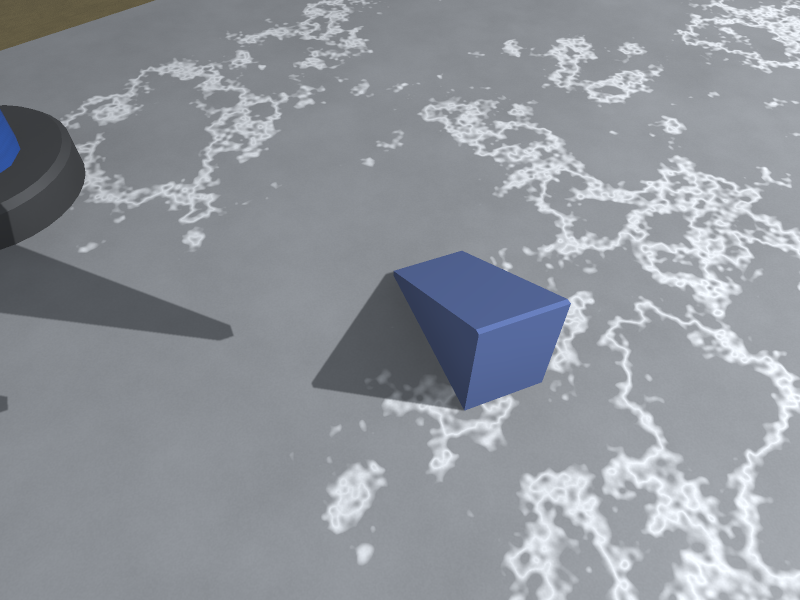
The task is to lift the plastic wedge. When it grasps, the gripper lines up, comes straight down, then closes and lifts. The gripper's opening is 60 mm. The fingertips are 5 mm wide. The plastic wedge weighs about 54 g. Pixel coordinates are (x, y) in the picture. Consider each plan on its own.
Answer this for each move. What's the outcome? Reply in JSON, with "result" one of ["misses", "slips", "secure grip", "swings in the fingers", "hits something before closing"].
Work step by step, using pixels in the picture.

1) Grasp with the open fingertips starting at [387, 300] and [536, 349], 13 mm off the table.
Way in: a finger hits the plastic wedge at [565, 298].
Answer: {"result": "hits something before closing"}

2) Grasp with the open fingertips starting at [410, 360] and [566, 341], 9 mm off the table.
Way in: clear.
The fingers overlap it by 34 mm from their tips.
Width at the pads: 34 mm
Once gripped, the pads press on it about 15° from head-on.
Weight: about 54 g
Center of mass: [478, 319], 10 mm horizontally from the middle of where it's gripped
The pads can hold that.
Answer: {"result": "secure grip"}
